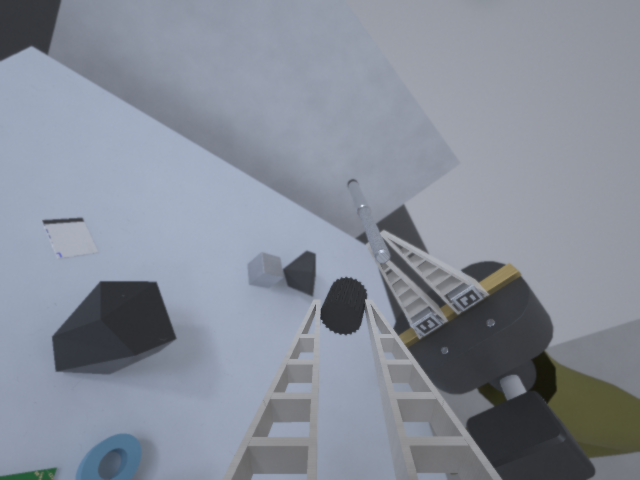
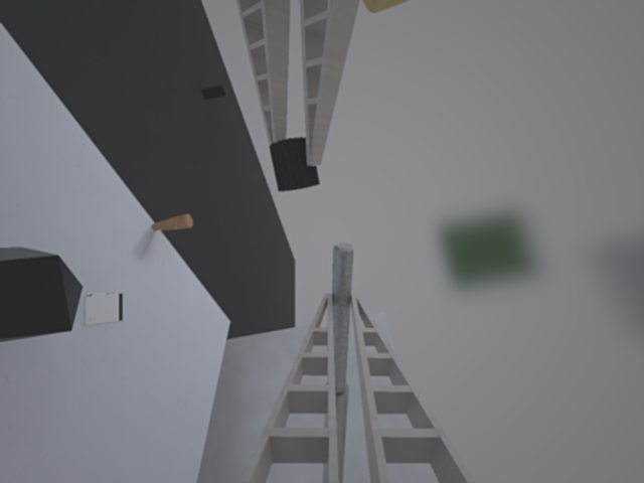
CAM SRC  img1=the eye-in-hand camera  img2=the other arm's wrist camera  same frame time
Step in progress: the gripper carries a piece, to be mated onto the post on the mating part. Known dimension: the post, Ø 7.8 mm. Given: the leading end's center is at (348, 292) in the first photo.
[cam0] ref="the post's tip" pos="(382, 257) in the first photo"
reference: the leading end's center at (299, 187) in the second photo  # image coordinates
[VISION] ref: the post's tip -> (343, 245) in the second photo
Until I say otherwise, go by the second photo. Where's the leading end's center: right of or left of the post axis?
left

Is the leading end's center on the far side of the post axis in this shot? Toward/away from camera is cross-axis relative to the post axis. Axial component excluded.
yes

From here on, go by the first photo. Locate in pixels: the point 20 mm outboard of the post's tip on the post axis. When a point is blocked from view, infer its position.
(392, 280)

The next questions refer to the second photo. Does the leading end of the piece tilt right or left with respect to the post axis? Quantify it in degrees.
12 deg right

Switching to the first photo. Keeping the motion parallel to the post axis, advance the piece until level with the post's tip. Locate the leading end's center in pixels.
(345, 268)

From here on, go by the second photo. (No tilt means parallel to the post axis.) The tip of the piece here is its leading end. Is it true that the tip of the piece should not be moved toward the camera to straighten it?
Yes

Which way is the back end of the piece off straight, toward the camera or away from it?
Away from the camera, by 11°.

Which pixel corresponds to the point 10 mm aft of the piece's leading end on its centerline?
(294, 161)

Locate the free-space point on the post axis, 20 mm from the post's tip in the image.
(346, 192)

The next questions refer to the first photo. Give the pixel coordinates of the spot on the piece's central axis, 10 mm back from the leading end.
(343, 307)

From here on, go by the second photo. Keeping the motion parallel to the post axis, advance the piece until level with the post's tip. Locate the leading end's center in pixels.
(299, 237)

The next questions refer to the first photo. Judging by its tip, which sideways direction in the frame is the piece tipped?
Right

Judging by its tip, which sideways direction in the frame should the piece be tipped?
Left
